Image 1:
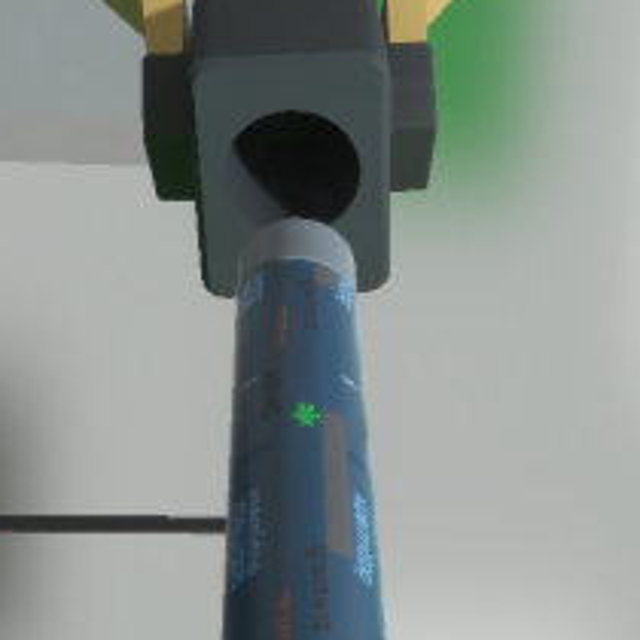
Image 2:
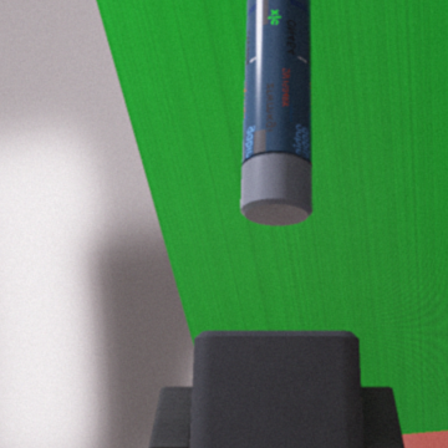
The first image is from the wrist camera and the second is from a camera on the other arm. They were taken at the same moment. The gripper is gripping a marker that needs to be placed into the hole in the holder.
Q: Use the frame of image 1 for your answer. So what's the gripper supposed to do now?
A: It's lined up and straight, so push it straight in.
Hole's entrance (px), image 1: (292, 174)
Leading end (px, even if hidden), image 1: (296, 267)
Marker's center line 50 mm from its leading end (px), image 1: (300, 490)
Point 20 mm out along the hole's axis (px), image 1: (294, 236)
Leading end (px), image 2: (276, 215)
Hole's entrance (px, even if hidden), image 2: (276, 344)
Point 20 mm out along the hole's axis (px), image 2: (276, 252)
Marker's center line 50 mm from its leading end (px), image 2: (278, 27)
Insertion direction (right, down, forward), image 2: [0.00, 0.95, -0.30]
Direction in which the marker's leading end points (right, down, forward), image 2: [-0.01, 0.95, -0.30]
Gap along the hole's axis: 29 mm
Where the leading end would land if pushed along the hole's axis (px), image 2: (276, 344)
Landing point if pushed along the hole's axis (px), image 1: (292, 174)
